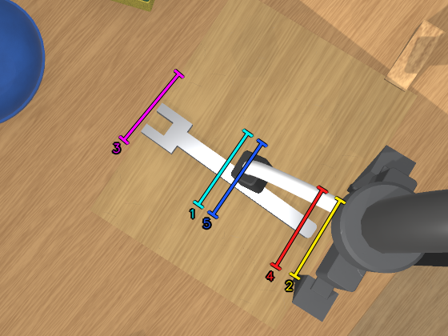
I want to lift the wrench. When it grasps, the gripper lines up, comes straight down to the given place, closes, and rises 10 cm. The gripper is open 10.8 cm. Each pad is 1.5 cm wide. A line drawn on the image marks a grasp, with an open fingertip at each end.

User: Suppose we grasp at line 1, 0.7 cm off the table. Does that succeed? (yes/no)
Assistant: yes
